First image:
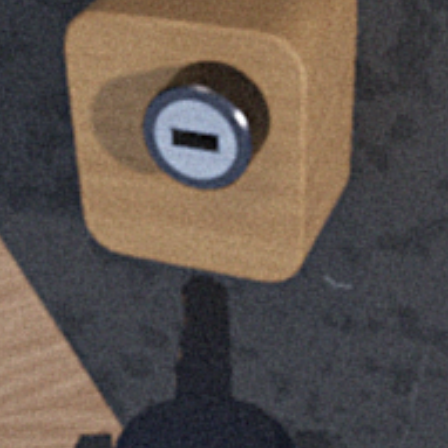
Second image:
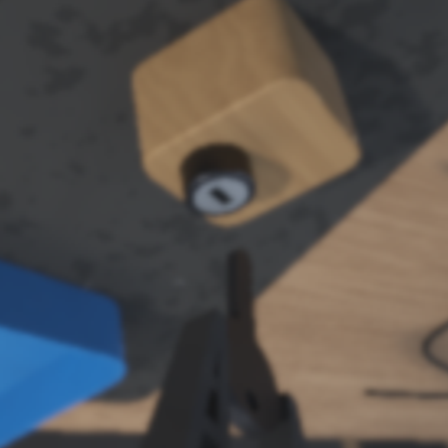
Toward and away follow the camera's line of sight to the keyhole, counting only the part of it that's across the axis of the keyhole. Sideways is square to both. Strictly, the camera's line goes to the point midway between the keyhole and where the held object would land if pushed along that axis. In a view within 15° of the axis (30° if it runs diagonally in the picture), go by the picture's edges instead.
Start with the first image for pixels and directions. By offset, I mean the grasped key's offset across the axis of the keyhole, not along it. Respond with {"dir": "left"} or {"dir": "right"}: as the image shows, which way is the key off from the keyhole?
{"dir": "right"}
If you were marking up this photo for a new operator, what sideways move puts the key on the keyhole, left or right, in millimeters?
Left, 13 mm
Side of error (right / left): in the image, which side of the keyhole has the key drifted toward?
Right
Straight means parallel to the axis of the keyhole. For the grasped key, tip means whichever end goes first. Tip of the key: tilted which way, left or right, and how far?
20° to the left
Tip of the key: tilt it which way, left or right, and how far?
20° to the right
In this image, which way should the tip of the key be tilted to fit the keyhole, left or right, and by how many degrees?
Right, 20 degrees
